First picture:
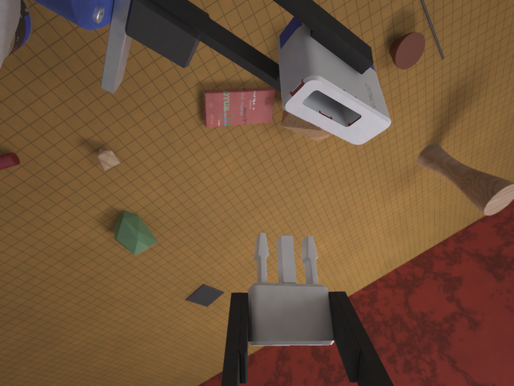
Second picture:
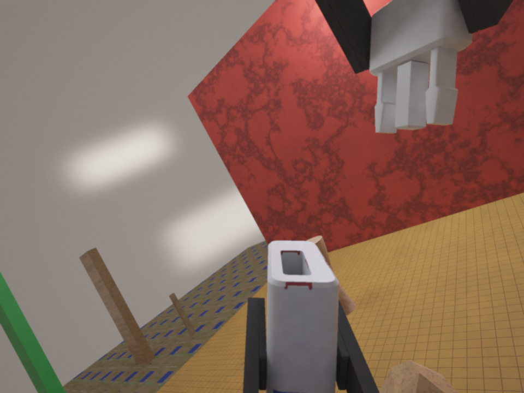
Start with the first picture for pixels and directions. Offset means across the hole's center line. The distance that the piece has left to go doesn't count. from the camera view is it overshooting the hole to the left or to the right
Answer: to the left
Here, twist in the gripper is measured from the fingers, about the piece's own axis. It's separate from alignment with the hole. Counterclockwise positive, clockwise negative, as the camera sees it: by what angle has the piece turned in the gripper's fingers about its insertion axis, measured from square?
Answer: -11°
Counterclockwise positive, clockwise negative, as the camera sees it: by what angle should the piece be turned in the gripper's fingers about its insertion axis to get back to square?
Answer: 11°
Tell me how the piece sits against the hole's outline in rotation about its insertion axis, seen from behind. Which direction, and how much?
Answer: Counterclockwise, 22 degrees
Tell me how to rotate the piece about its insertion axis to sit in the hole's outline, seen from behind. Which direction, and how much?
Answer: Clockwise, 22 degrees
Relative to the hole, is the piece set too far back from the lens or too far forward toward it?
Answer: Too far back from the lens, 20.4 mm.
